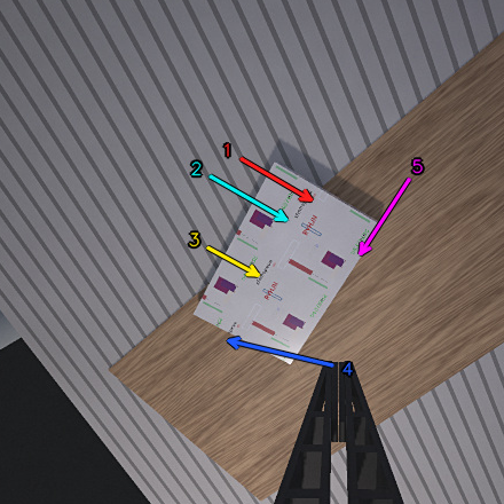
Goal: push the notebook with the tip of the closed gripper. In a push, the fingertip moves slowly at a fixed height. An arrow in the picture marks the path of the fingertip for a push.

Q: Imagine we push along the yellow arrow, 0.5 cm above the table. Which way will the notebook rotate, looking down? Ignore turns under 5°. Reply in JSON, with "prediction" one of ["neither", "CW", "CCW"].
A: {"prediction": "CCW"}
